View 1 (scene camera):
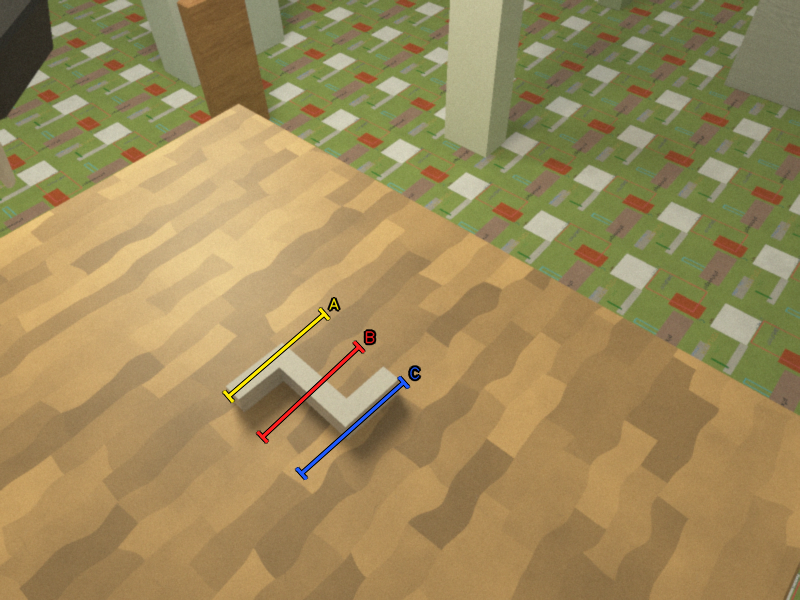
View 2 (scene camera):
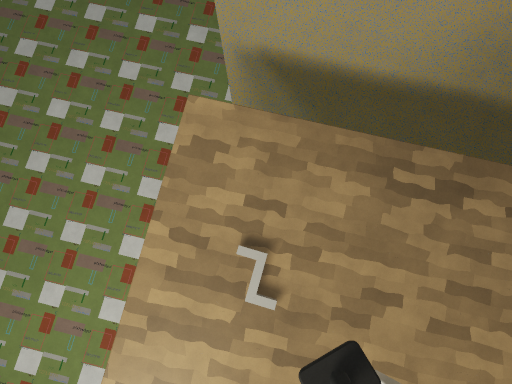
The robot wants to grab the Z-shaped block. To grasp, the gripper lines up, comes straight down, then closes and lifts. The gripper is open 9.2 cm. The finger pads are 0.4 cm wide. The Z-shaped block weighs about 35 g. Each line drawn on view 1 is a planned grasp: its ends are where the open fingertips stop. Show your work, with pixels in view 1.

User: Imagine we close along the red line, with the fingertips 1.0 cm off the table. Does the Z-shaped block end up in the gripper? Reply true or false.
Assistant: Open fingertips: (262, 437) and (358, 347)
Way in: clear.
The fingers overlap it by 0.8 cm from their tips.
Width at the pads: 1.4 cm
Once gripped, the pads press on it head-on.
Weight: about 35 g
Center of mass: (313, 389), 0.0 cm horizontally from the middle of where it's gripped
The pads can hold that.
Answer: true
